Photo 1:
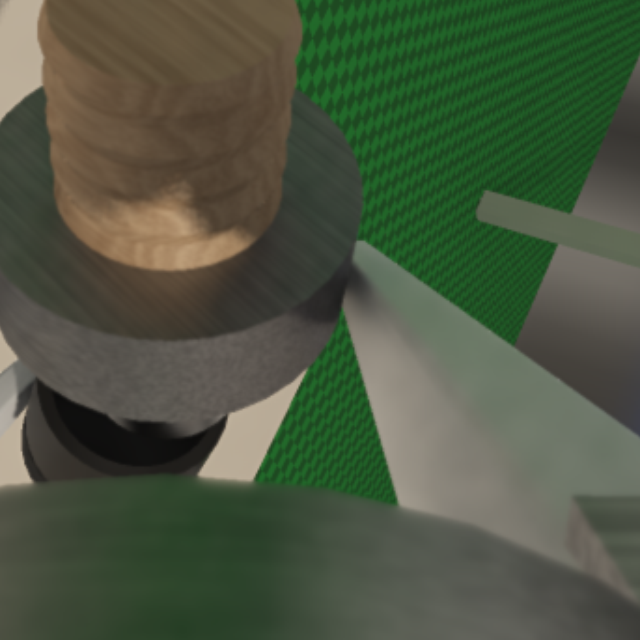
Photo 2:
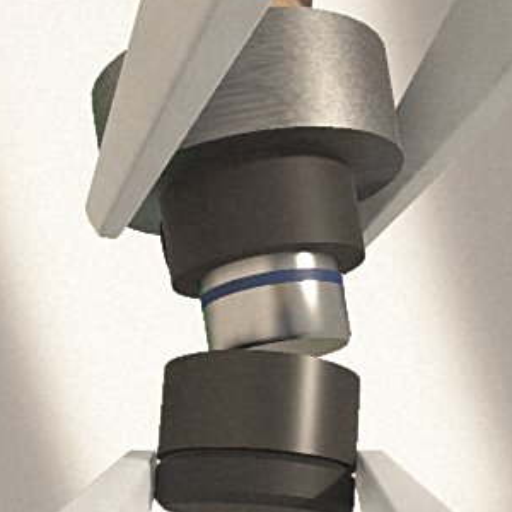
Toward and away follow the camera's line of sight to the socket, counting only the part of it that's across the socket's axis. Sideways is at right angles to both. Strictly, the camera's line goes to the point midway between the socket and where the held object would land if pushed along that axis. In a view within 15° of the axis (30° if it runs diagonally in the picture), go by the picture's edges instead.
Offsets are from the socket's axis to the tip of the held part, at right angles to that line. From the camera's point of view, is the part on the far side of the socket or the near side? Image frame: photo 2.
The far side

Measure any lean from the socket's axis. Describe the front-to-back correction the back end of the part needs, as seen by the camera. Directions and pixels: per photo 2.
Leaning away from the camera

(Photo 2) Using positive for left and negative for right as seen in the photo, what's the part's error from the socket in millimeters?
-3.1 mm

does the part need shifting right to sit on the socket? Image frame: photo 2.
no

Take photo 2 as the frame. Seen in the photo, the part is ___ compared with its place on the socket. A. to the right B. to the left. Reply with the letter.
A

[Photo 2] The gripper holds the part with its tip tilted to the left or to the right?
The tip is tilted to the right.

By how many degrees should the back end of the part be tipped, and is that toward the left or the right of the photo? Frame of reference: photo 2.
13°, toward the right.

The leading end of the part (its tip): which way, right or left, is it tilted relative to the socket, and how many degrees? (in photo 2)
Right, 13°
